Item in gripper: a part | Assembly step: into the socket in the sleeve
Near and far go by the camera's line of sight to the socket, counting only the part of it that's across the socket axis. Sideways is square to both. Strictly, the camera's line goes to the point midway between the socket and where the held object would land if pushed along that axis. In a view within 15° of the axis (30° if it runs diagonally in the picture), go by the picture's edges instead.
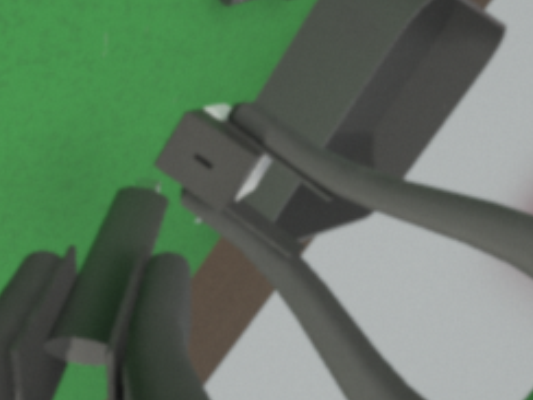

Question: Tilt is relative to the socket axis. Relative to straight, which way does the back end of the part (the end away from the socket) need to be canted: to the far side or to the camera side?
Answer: Far side

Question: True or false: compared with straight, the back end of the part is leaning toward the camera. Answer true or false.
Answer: true

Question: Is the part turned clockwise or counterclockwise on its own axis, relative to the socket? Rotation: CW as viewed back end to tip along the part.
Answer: Counterclockwise

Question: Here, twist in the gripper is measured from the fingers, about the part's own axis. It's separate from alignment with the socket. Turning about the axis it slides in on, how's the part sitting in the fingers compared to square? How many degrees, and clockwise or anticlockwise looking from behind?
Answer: 11 degrees clockwise

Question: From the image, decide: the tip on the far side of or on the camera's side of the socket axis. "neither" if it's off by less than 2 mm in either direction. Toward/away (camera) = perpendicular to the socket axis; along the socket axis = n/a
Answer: Far side

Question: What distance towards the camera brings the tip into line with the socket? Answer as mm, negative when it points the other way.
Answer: +6.3

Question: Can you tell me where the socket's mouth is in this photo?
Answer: x=203, y=161

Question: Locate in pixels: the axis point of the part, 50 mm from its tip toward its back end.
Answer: x=103, y=297

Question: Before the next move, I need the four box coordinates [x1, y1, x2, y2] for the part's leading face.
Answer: [137, 176, 161, 186]

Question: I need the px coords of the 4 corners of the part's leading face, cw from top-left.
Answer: x=138, y=176, x=161, y=180, x=160, y=186, x=137, y=181

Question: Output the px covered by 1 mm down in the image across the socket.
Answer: 5.2

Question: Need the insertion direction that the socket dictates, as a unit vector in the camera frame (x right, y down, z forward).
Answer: [0.17, -0.22, 0.96]

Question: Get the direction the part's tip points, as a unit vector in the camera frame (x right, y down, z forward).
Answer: [-0.05, -0.36, 0.93]

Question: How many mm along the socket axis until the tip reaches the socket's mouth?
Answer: 14.5 mm

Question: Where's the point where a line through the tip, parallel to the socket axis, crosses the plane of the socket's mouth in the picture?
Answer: x=174, y=170

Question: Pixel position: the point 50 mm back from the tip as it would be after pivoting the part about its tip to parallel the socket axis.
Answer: x=5, y=239

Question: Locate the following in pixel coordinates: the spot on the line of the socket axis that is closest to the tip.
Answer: x=180, y=170
